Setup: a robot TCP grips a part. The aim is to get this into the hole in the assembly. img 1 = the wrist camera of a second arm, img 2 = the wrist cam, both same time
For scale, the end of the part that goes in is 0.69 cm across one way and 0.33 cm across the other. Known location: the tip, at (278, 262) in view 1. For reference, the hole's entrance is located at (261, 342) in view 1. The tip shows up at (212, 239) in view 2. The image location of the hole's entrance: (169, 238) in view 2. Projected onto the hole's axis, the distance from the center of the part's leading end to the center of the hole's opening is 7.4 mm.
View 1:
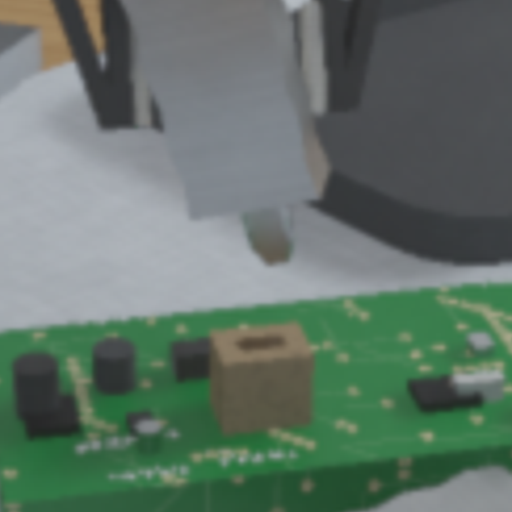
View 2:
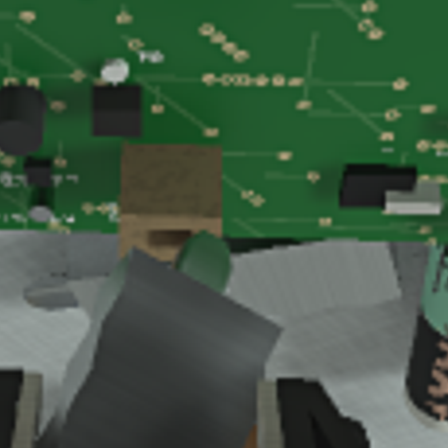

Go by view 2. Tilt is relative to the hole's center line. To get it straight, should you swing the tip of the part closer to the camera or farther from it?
closer
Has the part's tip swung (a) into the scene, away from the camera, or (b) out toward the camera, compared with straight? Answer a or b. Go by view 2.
a
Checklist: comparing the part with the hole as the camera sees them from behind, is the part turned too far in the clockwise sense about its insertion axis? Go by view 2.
Yes
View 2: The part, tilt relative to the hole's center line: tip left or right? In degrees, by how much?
Right, 15 degrees
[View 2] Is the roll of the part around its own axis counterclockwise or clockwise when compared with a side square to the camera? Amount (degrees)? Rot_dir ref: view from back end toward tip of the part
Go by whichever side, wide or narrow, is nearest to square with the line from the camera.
Can't tell exactly from this view: probably between 26 degrees clockwise and 4 degrees counterclockwise. A closer look or another angle would help.
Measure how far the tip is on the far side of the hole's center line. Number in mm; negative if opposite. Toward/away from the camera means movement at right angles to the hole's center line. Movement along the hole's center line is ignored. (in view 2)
-10
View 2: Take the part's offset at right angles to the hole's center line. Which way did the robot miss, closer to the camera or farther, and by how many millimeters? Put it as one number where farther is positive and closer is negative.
-10 mm
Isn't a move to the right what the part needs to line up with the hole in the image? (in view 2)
No
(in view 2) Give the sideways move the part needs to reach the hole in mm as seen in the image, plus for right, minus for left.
-5 mm
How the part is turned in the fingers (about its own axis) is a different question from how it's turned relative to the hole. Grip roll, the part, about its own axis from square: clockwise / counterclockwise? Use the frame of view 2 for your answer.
Clockwise
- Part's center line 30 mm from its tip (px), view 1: (224, 70)
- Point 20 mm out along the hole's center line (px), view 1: (263, 216)
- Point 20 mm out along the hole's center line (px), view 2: (167, 373)
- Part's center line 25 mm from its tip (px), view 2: (154, 408)
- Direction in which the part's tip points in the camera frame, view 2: [0.30, -0.67, 0.68]
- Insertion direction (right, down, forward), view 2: [0.04, -0.76, 0.65]
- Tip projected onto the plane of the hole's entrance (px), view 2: (211, 190)
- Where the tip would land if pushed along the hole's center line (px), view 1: (277, 306)
